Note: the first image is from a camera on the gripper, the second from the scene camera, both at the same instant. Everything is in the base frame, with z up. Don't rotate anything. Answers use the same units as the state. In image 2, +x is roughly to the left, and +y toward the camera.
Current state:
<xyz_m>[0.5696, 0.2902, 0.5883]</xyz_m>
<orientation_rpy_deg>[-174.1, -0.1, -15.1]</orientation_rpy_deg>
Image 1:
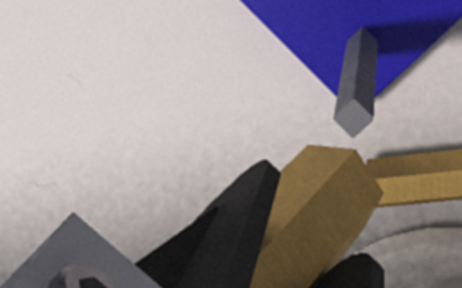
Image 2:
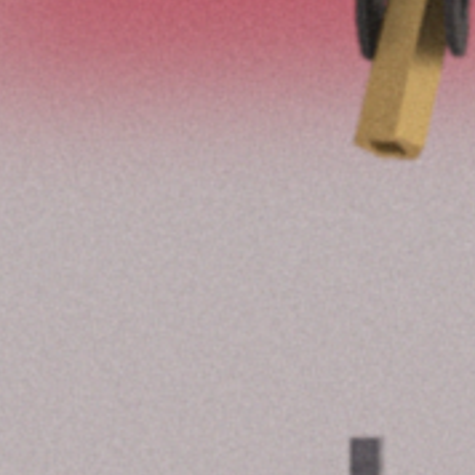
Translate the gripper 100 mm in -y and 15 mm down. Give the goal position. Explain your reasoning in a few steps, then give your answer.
Now at [0.5696, 0.2902, 0.5883]
Move by [0.0000, -0.1000, -0.0150]
x: 0.5696 + 0.0000 = 0.5696
y: 0.2902 - 0.1000 = 0.1902
z: 0.5883 - 0.0150 = 0.5733
Answer: [0.5696, 0.1902, 0.5733]
